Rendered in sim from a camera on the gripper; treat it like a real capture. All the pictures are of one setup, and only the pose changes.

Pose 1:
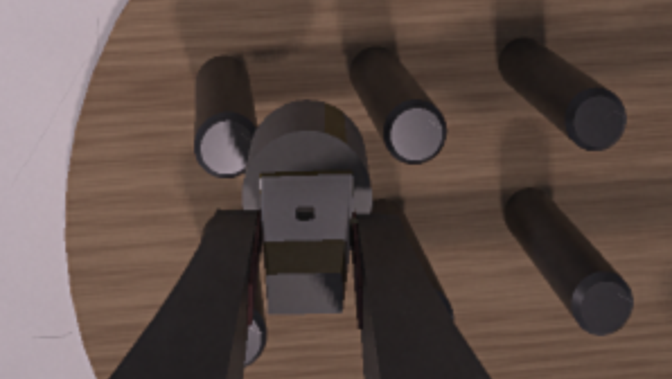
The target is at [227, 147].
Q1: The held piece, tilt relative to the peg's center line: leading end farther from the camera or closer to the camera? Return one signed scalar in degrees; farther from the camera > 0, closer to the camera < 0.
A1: 1

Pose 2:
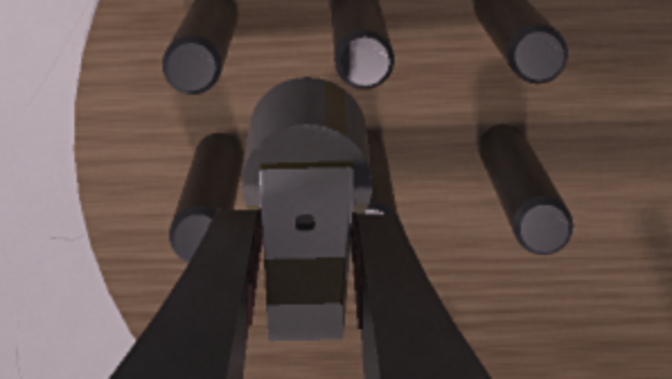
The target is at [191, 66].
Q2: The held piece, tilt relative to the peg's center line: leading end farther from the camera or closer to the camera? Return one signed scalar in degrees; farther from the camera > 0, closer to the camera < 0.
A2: -8
